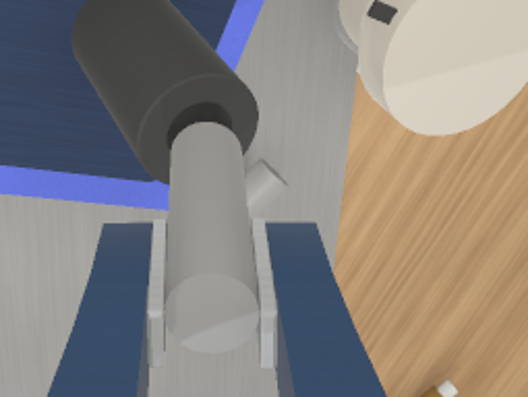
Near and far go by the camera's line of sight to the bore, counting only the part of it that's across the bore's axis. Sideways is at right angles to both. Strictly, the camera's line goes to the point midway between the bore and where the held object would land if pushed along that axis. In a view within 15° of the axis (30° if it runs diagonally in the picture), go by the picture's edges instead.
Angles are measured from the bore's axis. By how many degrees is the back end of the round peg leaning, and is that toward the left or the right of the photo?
15°, toward the left.
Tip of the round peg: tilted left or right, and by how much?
Right by 15°
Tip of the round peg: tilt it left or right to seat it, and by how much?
Left by 15°
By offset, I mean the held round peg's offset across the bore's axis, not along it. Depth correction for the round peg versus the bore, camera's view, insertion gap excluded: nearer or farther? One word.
farther
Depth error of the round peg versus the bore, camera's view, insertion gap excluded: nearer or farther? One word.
nearer
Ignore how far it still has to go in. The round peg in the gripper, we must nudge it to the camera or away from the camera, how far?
Away from the camera, 1 mm.
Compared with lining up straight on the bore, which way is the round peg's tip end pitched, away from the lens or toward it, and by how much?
Away from the lens, 19°
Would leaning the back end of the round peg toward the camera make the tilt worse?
Yes
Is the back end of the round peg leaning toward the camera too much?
Yes
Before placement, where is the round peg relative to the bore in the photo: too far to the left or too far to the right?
It's too far to the left.
